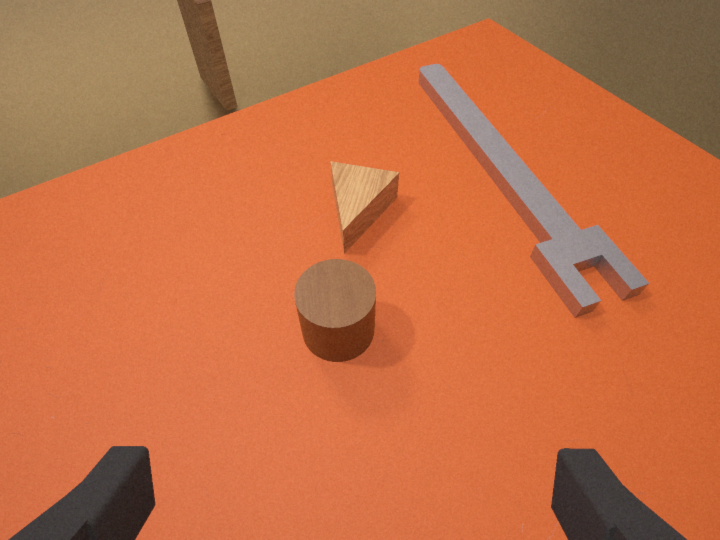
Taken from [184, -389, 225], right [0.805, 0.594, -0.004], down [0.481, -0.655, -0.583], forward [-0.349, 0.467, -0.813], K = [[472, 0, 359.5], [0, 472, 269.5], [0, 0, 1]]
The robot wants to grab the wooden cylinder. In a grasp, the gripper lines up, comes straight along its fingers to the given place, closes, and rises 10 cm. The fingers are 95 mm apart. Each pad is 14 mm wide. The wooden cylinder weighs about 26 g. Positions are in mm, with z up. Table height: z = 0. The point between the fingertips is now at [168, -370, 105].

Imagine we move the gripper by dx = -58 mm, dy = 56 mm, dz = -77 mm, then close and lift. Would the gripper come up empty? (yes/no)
yes

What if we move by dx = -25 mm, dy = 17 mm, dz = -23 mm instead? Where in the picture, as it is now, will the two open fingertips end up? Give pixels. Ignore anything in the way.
[170, 394] and [474, 395]

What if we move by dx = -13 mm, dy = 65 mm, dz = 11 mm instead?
[288, 248] and [612, 248]

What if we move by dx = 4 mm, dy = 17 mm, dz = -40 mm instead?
[248, 466] and [544, 467]

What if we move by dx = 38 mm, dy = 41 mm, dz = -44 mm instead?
[378, 472] and [670, 473]
